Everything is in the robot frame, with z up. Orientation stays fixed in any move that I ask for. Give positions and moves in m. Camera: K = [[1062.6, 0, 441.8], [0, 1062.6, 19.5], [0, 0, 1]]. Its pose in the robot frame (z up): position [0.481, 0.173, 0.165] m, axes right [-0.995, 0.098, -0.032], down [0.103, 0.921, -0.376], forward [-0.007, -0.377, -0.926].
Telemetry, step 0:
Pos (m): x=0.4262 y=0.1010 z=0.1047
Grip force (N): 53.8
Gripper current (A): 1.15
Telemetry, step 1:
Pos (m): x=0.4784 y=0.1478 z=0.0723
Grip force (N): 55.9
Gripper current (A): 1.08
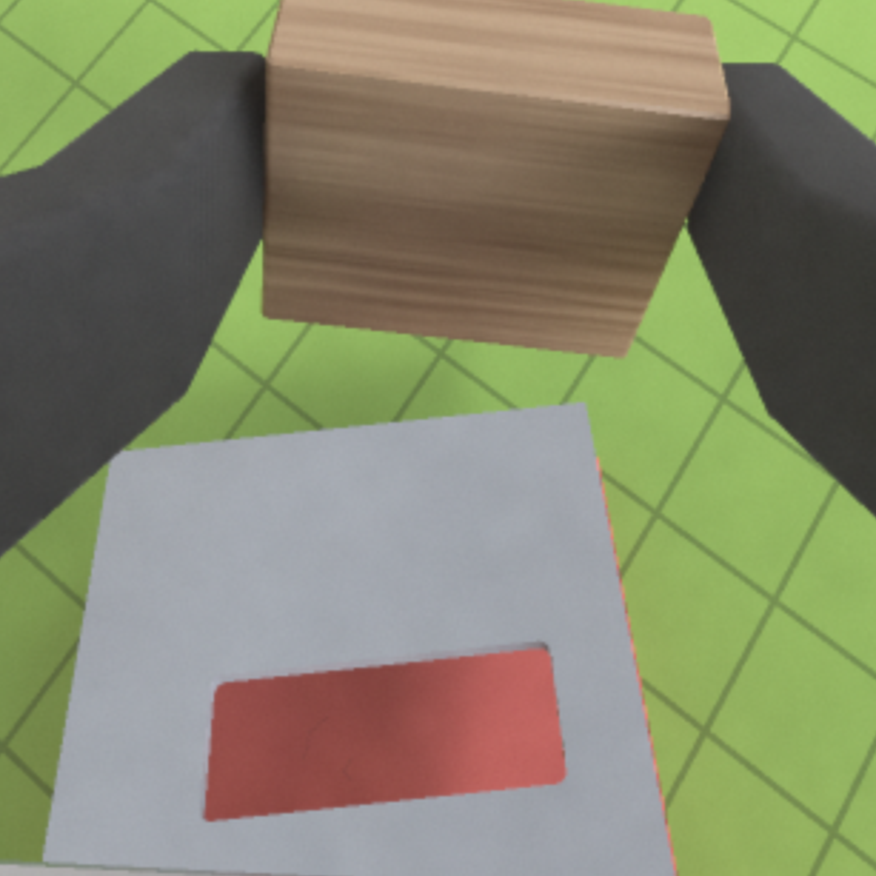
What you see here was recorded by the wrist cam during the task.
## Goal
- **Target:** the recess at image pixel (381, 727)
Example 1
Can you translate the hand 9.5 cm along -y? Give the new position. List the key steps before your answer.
Now at x=0.4784 y=0.1478 z=0.0723
Move by x=0.0000 y=-0.0950 z=0.0000
x: 0.4784 + 0.0000 = 0.4784
y: 0.1478 - 0.0950 = 0.0528
z: 0.0723 + 0.0000 = 0.0723
Answer: x=0.4784 y=0.0528 z=0.0723

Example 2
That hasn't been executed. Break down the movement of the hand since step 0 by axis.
x=0.0522 y=0.0468 z=-0.0324
